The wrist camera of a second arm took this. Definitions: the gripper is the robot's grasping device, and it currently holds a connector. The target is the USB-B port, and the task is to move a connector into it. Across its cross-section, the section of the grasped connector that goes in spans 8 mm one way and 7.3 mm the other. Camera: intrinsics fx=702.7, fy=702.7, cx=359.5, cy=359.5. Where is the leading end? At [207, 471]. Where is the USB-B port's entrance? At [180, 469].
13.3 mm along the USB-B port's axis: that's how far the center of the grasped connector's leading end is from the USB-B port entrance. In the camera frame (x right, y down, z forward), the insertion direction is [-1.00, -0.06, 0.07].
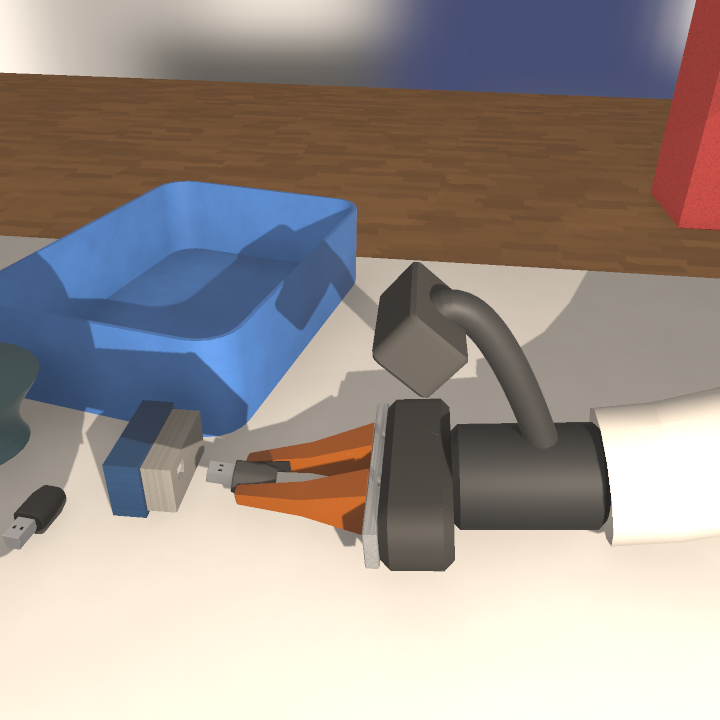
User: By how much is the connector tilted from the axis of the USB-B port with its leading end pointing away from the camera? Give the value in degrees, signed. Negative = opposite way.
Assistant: -10.1
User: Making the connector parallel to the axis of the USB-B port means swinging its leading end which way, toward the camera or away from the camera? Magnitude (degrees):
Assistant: 10.1° away
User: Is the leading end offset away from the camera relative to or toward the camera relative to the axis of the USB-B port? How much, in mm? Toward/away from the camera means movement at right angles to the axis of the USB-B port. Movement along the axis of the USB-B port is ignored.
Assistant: 1.2 mm toward
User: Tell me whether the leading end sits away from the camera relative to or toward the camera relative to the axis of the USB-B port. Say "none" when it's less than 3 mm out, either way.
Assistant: none
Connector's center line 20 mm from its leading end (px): [250, 478]
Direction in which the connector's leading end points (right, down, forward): [-0.98, -0.17, -0.09]
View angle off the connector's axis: 84.9°
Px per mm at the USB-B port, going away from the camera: 0.7
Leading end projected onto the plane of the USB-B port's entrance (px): [180, 469]
